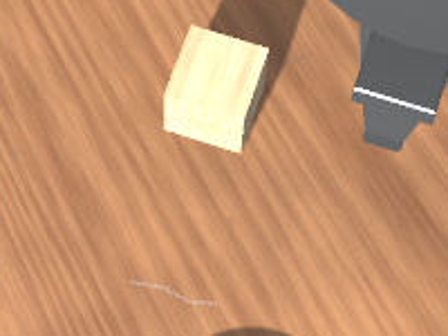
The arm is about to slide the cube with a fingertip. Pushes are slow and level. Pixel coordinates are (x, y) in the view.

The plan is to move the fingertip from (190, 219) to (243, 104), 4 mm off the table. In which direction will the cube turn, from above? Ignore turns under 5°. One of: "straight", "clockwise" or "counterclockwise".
counterclockwise

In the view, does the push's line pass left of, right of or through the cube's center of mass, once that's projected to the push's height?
Right of it

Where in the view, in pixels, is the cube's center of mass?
(215, 89)
